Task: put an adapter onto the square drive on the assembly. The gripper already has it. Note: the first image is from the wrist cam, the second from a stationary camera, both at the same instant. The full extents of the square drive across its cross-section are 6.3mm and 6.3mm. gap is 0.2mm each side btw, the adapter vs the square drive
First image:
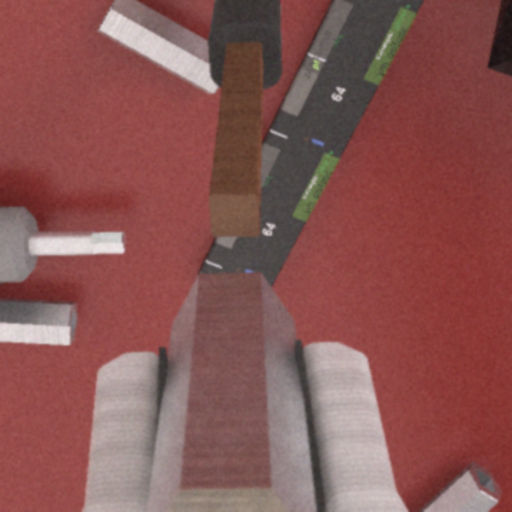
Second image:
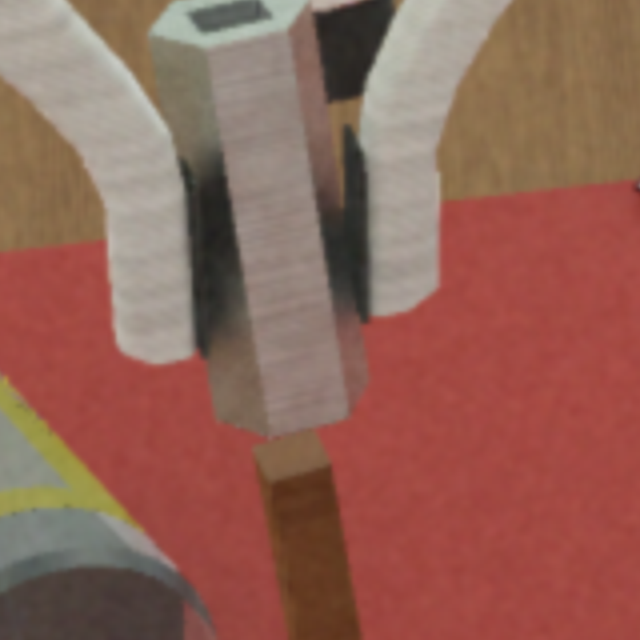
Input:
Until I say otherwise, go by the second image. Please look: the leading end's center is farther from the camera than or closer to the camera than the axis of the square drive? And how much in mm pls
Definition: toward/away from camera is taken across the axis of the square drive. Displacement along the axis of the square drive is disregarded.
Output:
Closer, 7.5 mm
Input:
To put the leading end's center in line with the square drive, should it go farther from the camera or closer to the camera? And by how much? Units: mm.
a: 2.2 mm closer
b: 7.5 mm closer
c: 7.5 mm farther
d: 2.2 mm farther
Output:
c
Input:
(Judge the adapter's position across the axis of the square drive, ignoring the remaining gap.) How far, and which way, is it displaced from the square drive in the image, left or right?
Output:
1.1 mm right
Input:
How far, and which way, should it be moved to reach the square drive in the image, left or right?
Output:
1.1 mm left
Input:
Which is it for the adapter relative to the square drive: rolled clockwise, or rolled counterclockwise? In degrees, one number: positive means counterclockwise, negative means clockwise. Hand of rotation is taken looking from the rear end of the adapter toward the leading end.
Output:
0
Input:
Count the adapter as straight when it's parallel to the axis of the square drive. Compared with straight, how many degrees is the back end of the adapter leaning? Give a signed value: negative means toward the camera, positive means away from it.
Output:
+10°
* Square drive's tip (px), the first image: (234,215)
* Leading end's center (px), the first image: (232,321)
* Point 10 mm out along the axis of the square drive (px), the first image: (231,261)
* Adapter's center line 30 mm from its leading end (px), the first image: (231,487)
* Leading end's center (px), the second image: (293,402)
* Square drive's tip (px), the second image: (291,455)
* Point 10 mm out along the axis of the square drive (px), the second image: (276,371)
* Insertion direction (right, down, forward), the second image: [0.07, 0.83, 0.55]
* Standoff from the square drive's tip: 11.5 mm
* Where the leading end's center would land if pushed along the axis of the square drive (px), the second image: (311,499)
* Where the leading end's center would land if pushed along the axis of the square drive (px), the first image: (236,265)
